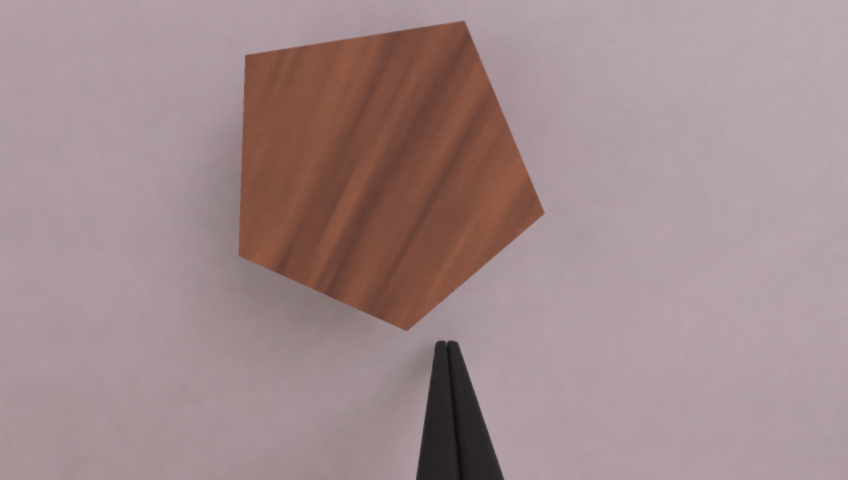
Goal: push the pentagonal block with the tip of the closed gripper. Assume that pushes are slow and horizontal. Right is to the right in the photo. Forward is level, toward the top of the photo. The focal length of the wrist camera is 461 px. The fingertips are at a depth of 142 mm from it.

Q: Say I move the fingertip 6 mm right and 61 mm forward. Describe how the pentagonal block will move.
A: It slides, and turns counterclockwise by about 30° (seen from above).

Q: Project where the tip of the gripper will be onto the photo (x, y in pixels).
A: (475, 148)

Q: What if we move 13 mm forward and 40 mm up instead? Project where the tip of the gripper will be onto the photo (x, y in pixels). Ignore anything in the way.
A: (457, 403)

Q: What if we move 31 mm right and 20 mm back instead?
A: (539, 399)
